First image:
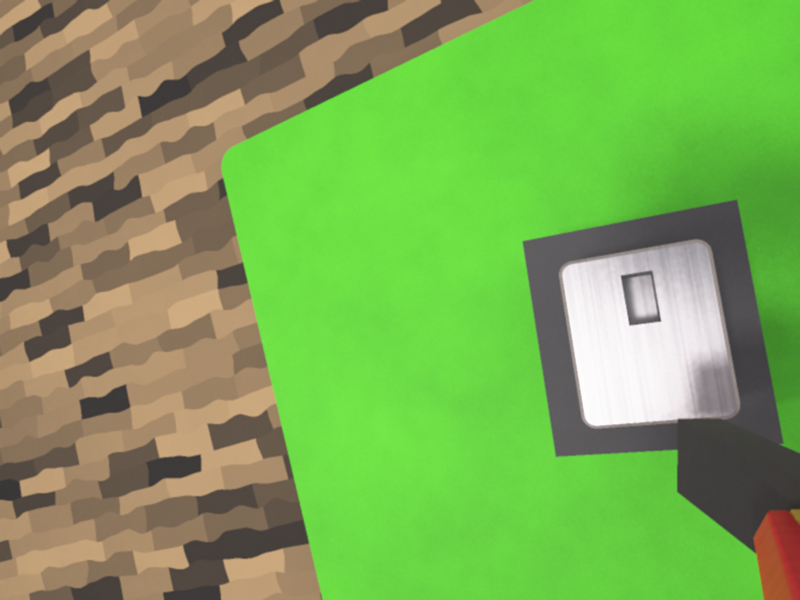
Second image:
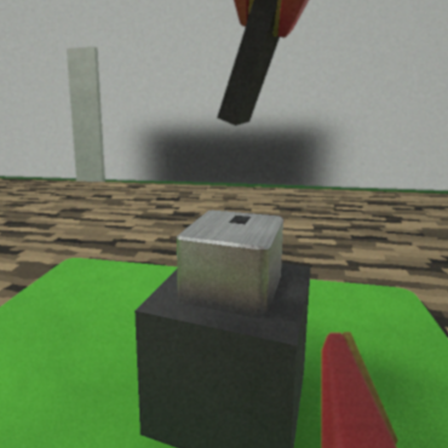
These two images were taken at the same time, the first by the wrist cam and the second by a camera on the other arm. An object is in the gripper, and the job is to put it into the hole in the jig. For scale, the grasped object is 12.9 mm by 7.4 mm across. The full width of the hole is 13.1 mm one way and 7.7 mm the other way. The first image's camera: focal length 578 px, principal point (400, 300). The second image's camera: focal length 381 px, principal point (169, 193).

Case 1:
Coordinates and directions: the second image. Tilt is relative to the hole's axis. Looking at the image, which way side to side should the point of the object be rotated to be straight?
Right
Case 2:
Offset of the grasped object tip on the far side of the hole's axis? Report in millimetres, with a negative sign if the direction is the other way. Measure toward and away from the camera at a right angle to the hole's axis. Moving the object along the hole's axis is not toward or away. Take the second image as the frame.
-30.2
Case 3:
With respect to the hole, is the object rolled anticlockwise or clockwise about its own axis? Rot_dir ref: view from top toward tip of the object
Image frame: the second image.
clockwise
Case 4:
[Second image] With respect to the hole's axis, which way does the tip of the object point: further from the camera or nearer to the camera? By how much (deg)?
further, 12 deg
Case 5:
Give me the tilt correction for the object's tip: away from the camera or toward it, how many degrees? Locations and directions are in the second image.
Toward the camera, 12°
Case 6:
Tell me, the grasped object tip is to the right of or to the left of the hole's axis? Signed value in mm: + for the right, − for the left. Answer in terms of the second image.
-3.2
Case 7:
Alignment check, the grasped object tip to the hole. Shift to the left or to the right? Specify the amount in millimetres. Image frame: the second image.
right, 3.2 mm
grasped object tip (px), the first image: (698, 455)
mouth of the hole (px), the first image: (640, 298)
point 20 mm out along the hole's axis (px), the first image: (642, 294)
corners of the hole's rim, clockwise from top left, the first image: (620, 275), (652, 270), (661, 321), (629, 325)
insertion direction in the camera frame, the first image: [0.37, 0.03, 0.93]
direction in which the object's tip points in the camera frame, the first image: [0.02, -0.03, 1.00]
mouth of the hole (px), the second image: (240, 219)
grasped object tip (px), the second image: (233, 120)
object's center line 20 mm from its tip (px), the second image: (253, 62)
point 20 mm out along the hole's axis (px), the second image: (241, 176)
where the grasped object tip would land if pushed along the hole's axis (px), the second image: (231, 242)
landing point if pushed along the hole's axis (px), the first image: (678, 415)
